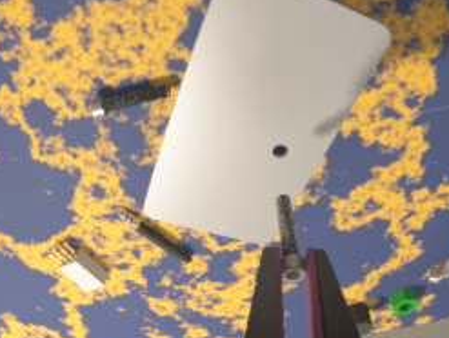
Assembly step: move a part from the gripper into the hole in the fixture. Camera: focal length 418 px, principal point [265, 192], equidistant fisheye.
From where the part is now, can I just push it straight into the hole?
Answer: No. Swing the part's back end 2° to the near side, pivoting on its tip. Shift the part 1.9 mm right and 4.3 mm to the near side. Then guide it straight in.
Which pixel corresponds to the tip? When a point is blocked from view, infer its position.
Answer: [282, 199]
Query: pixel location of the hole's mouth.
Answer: [280, 151]
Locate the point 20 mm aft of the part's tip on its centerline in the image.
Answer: [288, 239]
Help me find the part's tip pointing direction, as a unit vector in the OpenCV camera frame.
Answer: [-0.07, -0.69, 0.72]
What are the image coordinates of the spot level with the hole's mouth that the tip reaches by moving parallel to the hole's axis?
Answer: [277, 159]
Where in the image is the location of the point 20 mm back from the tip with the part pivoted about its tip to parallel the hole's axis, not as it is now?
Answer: [288, 237]
